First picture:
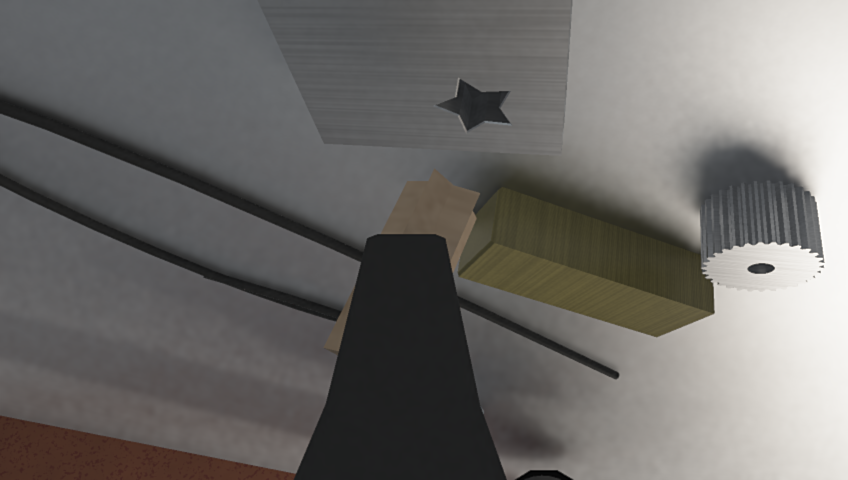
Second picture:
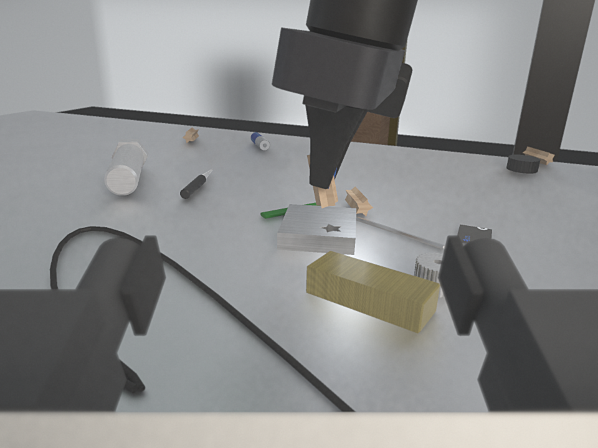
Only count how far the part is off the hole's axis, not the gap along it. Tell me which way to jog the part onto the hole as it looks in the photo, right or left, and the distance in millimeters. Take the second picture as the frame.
Right, 3 millimeters
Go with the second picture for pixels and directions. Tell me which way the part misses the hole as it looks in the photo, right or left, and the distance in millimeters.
Left, 3 millimeters
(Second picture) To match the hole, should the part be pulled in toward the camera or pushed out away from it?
Pushed out
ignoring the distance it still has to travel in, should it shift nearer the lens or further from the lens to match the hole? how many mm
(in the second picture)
further from the lens, 3 mm
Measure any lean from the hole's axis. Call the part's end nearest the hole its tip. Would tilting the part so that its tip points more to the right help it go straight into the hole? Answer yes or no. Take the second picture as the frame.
no
